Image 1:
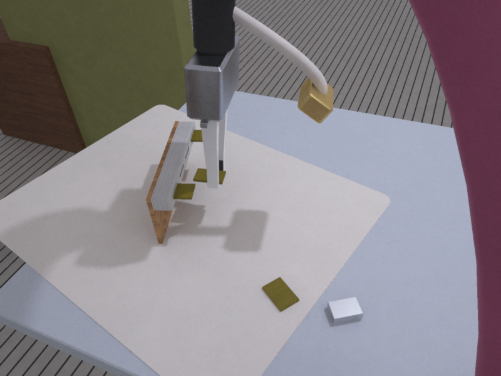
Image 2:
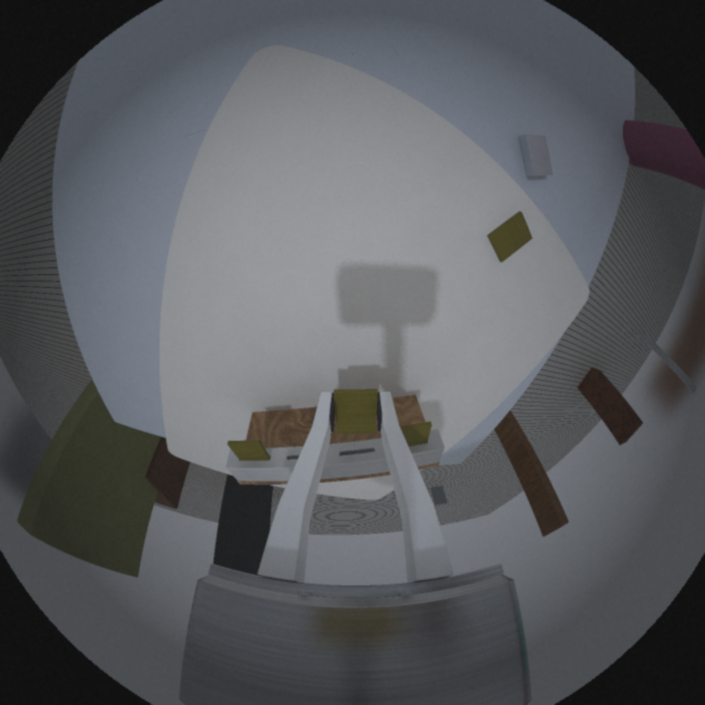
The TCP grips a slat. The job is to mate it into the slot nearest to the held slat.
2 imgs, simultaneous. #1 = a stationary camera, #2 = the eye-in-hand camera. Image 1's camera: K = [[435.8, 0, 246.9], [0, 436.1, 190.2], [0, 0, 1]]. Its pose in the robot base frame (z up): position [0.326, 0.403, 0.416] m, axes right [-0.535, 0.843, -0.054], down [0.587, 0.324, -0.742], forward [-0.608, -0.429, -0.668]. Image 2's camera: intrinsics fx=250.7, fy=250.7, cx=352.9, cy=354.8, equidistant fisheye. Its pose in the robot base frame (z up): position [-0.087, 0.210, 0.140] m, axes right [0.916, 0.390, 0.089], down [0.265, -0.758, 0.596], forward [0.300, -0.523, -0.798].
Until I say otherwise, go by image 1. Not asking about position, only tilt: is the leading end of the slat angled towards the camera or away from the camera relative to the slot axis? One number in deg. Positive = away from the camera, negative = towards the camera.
0
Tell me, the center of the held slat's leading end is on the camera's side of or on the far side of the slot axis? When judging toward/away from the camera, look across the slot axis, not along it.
far side
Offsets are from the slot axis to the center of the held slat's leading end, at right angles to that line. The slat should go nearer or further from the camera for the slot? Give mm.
Nearer, 2.6 mm.
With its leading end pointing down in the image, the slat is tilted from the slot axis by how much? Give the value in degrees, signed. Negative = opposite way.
-6
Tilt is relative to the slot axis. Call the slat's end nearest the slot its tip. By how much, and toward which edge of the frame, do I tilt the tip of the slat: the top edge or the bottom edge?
6° toward the bottom edge
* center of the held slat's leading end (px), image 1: x=195, y=174
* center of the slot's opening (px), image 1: x=181, y=170
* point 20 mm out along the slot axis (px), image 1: x=195, y=171
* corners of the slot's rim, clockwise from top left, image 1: x=183, y=163, x=183, y=165, x=179, y=178, x=179, y=176
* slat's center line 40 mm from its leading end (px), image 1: x=223, y=177
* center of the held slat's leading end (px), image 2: x=356, y=432
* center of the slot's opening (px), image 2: x=357, y=451
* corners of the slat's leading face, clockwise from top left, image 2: x=337, y=430, x=374, y=430, x=375, y=433, x=337, y=433
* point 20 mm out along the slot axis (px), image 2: x=355, y=437
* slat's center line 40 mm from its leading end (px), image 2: x=355, y=391
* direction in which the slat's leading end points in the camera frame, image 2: [0.01, 0.84, 0.54]
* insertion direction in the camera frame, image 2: [0.08, 0.79, 0.60]
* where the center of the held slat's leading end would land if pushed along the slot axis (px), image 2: x=357, y=445
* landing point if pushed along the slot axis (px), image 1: x=182, y=174
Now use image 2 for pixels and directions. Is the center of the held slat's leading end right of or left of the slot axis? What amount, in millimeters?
right, 1.1 mm
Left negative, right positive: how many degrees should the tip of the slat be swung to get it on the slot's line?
4°
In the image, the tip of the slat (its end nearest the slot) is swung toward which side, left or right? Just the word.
left
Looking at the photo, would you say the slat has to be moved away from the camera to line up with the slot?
No
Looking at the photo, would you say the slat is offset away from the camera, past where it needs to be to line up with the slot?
Yes
